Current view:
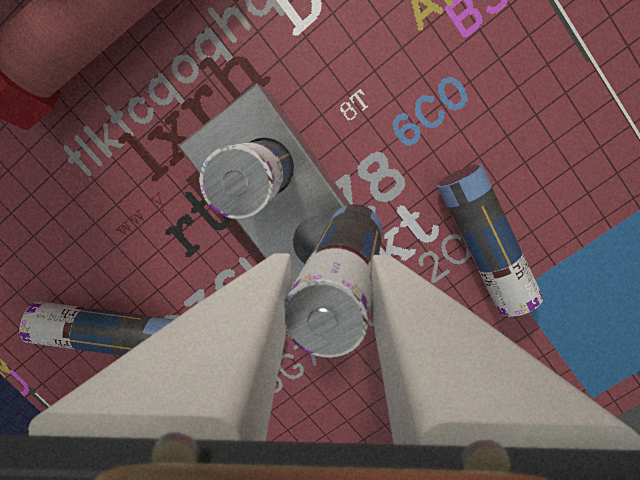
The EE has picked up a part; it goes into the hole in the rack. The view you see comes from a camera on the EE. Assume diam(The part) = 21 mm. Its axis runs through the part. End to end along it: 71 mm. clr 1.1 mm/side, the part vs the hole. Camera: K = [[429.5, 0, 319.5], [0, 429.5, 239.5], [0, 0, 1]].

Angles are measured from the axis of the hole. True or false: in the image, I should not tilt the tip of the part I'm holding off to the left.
False
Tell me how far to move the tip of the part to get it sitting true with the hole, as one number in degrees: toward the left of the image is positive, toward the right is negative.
8°
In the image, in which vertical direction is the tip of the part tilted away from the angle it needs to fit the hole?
Up
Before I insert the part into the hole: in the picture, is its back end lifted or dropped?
Dropped
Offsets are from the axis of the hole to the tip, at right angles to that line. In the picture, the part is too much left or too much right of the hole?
Too much right
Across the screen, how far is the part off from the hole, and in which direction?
13.9 mm to the right
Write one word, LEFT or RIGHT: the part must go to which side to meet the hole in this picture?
LEFT
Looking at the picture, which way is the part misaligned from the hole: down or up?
Up
